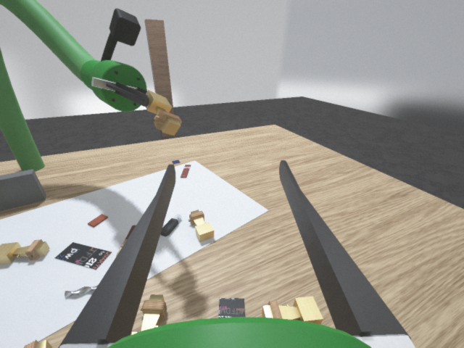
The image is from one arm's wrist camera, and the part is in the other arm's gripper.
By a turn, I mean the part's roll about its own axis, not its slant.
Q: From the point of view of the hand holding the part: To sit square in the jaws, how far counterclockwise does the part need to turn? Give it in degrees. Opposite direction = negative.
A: -8
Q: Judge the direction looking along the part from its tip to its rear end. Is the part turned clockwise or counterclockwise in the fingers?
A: clockwise
